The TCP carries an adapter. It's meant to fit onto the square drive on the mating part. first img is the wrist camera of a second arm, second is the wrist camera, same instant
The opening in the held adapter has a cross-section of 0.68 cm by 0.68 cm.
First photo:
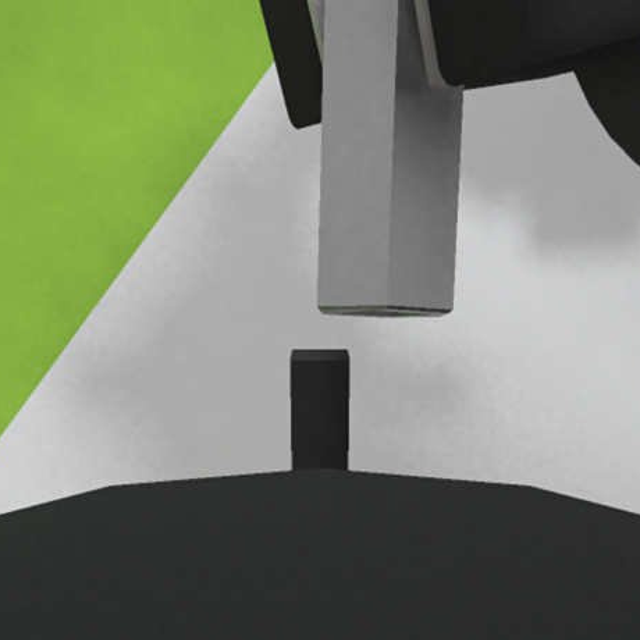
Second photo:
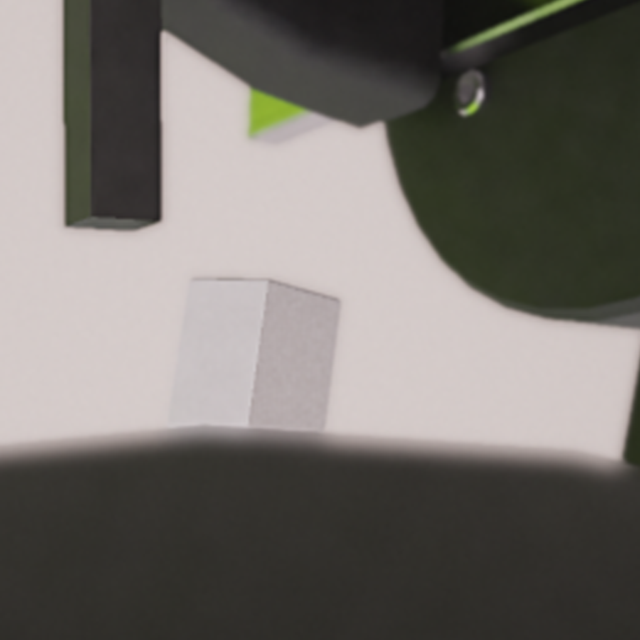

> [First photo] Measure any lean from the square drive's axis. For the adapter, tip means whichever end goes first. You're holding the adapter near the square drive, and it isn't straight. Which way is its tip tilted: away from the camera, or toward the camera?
toward

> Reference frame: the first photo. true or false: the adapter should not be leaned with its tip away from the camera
false

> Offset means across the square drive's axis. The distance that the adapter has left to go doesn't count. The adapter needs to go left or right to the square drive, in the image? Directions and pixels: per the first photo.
Left

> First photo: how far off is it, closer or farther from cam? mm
closer, 10.0 mm

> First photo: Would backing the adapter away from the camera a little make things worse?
No

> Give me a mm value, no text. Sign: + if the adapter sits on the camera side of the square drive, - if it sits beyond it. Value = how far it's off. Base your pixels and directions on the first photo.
10.0
